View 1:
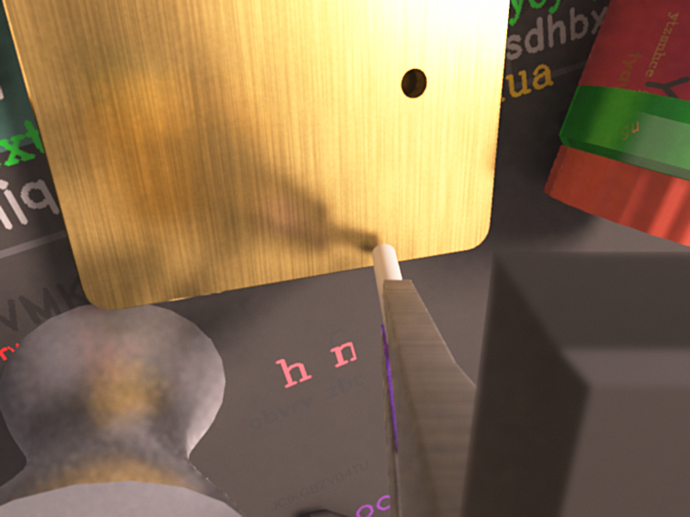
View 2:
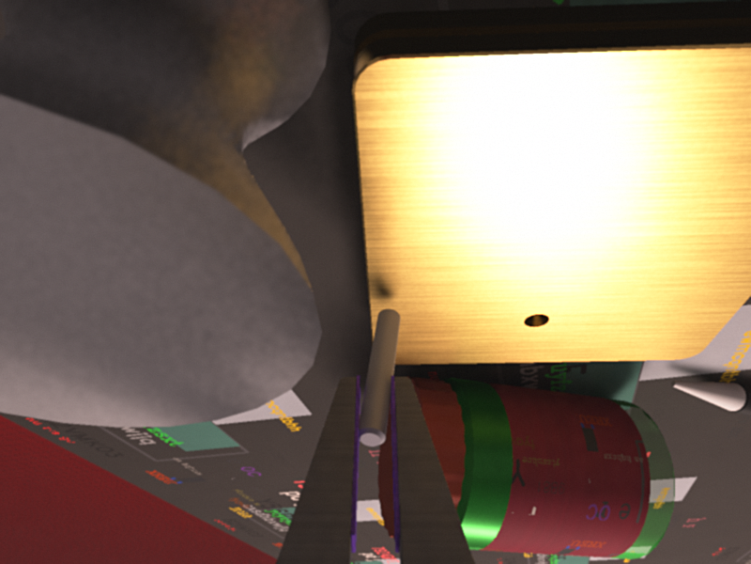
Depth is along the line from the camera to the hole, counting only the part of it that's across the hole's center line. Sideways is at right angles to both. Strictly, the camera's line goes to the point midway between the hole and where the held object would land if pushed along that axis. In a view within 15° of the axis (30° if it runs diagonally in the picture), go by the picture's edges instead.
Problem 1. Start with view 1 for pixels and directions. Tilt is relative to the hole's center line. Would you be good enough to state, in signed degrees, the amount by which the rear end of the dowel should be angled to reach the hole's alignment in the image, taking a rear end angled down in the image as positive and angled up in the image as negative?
-14°
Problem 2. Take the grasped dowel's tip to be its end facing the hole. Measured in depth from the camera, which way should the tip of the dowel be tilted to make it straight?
Toward the camera
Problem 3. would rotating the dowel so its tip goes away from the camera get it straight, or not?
no
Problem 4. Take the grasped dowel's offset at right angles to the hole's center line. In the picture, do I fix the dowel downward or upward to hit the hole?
Fix it upward in the picture.
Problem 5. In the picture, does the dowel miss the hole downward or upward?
It misses downward in the picture.
